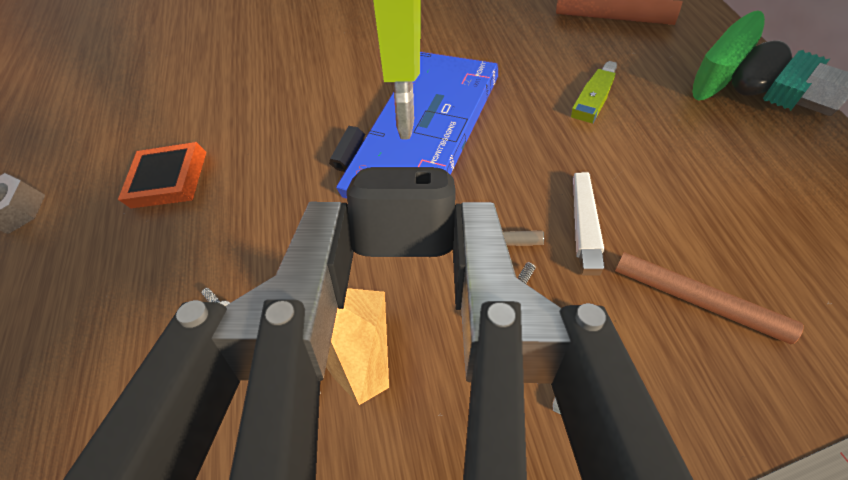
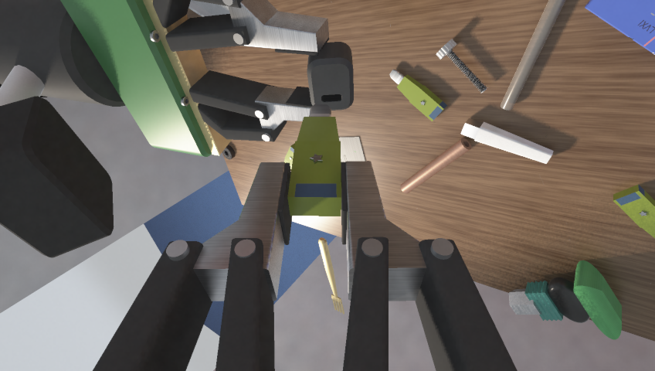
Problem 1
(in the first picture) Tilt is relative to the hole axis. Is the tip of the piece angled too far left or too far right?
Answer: Too far right

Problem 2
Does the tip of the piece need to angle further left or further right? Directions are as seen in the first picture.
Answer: Further left

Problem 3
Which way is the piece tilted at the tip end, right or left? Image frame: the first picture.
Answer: Right

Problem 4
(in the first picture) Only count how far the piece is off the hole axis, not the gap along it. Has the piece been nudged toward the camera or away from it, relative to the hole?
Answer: Toward it

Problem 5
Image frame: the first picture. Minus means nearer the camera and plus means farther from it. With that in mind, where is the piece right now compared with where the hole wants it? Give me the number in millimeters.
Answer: -4 mm

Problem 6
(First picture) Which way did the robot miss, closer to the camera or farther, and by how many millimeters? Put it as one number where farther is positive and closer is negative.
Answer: -4 mm

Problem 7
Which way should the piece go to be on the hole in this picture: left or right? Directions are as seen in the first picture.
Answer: right

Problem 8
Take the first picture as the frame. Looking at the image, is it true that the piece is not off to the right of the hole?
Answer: Yes

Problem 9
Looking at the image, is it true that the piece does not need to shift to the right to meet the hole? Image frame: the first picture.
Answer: No
